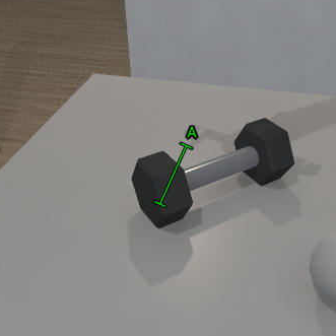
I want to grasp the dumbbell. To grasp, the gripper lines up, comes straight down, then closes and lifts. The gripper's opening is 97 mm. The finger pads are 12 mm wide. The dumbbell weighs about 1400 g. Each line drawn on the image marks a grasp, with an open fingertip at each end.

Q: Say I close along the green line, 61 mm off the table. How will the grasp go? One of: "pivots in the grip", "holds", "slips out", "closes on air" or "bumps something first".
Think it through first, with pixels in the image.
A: Open fingertips: (160, 204) and (186, 145)
Way in: clear.
The fingers overlap it by 3 mm from their tips.
They meet a corner or a slope.
That's too steep for friction to hold.
Answer: slips out
